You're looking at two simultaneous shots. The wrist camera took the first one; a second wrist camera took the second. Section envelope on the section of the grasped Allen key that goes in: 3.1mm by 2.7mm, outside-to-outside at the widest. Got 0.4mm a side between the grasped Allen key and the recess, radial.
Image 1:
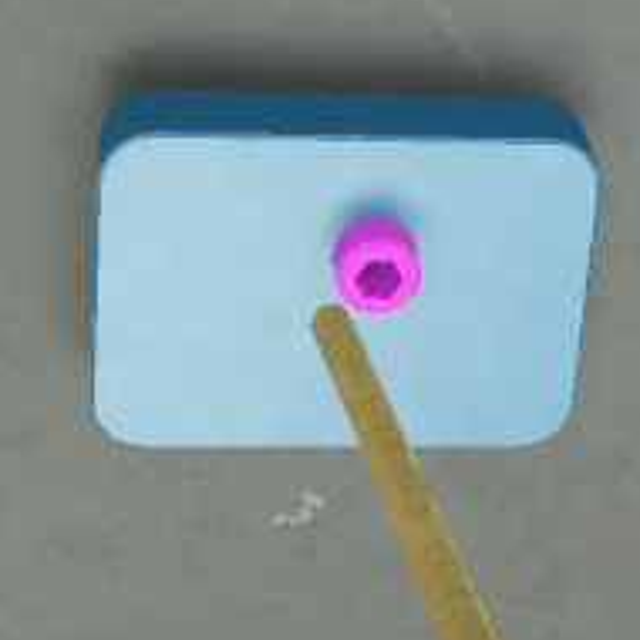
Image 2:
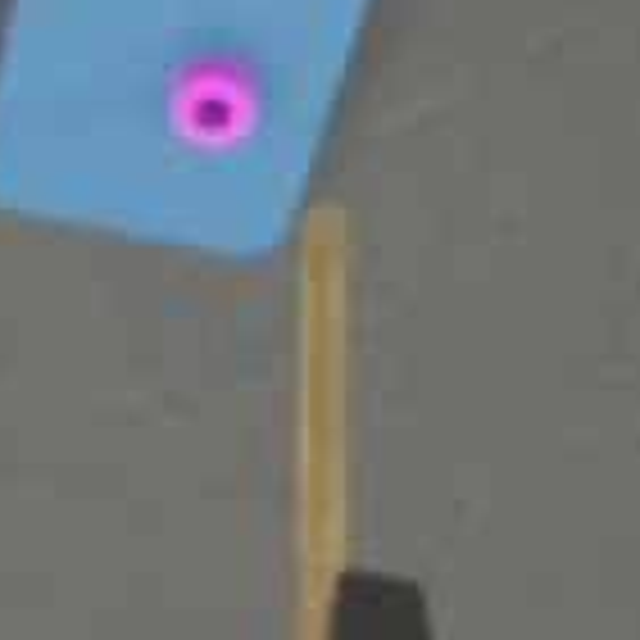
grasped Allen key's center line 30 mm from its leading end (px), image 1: x=445, y=585
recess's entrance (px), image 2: x=213, y=113
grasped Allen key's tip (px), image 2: x=325, y=214
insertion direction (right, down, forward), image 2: [-0.02, -0.52, 0.85]
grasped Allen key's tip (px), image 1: x=329, y=319
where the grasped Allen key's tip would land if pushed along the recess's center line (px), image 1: x=313, y=192
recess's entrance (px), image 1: x=379, y=279

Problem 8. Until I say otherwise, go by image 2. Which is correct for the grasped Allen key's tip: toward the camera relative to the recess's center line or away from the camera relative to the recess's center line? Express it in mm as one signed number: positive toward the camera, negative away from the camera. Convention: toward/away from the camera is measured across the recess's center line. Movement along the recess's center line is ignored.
3.4
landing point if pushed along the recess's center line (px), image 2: x=318, y=79

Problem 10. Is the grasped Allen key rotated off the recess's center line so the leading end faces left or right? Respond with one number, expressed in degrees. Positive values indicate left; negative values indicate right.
-2.2

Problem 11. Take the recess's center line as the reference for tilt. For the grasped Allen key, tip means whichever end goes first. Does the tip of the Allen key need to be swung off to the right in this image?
No.

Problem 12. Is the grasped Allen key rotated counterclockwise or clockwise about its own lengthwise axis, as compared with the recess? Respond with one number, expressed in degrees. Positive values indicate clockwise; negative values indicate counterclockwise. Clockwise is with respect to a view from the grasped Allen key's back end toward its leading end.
-4.9

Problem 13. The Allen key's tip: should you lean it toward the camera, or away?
away
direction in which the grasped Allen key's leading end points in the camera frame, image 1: [-0.28, -0.36, 0.89]
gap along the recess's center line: 18.3 mm
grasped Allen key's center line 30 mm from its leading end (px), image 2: x=321, y=548
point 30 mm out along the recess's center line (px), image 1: x=418, y=512
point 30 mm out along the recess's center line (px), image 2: x=207, y=352

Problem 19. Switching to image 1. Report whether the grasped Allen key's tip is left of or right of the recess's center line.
left
